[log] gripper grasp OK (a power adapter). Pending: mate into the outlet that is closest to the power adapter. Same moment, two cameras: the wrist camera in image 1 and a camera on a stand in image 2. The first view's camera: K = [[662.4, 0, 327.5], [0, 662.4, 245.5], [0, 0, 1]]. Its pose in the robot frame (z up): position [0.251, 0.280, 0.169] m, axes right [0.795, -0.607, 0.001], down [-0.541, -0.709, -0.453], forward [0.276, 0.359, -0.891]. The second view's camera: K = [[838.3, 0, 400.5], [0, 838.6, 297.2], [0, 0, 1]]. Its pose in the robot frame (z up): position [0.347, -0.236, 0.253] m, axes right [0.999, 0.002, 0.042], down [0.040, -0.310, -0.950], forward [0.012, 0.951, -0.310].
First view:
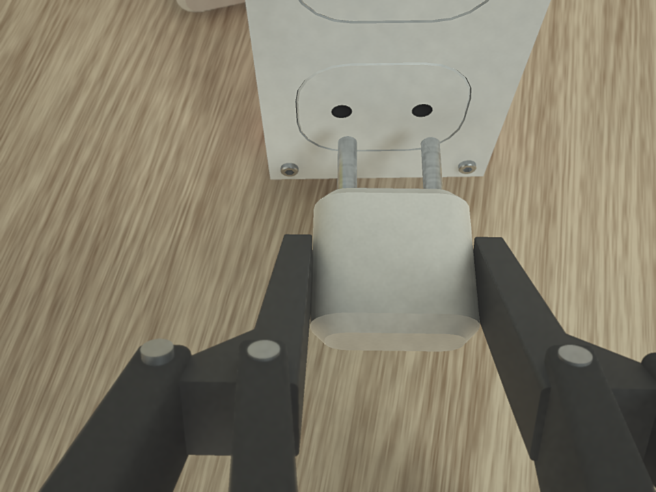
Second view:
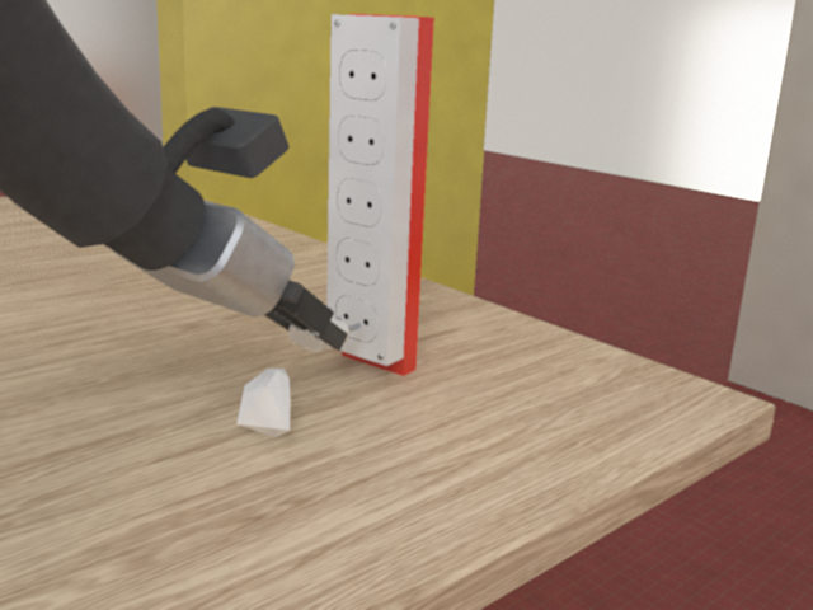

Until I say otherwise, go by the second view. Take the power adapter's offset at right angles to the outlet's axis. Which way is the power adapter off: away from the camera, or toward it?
toward
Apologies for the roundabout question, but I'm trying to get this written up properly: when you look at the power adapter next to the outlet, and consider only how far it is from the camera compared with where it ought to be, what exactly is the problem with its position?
It's too close to the camera
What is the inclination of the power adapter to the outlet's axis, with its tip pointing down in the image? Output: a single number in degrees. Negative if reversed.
1
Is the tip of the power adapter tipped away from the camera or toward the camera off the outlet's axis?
toward
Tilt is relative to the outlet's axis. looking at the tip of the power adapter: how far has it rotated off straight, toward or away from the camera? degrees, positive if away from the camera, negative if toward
-2°
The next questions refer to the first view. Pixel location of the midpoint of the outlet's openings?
(381, 111)
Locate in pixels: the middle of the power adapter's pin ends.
(388, 140)
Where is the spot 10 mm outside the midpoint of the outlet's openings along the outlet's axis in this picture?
(384, 146)
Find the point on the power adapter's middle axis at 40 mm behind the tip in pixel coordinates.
(393, 302)
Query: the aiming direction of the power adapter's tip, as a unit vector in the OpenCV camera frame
[0.02, -0.89, 0.46]
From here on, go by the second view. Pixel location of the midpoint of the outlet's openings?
(355, 319)
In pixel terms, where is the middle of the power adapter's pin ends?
(349, 322)
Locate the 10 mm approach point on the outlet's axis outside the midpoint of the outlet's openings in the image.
(347, 322)
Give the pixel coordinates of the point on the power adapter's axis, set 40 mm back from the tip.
(311, 335)
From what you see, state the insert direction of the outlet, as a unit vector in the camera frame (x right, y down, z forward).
[0.59, -0.23, 0.77]
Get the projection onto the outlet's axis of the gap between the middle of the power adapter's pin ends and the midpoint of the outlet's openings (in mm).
8.6 mm
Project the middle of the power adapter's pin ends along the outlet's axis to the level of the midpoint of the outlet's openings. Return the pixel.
(357, 319)
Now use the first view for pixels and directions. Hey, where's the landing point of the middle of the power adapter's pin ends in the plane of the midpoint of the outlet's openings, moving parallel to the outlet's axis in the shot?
(386, 111)
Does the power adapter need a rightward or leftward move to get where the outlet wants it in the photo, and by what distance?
Leftward, 1.1 mm
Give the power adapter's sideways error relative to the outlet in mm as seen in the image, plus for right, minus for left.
+1.1 mm
